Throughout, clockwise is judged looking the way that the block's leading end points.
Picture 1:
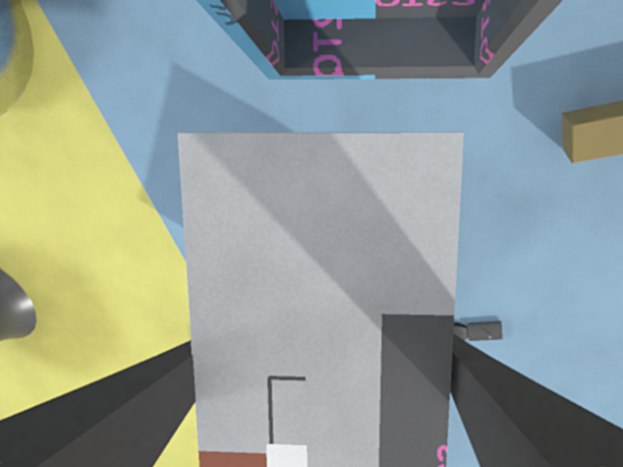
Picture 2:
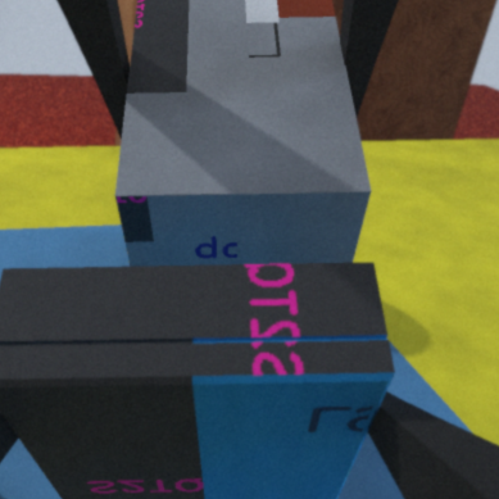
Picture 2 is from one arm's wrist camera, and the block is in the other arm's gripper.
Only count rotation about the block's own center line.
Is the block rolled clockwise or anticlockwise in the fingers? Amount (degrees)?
2.7° anticlockwise
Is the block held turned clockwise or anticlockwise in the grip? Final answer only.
anticlockwise
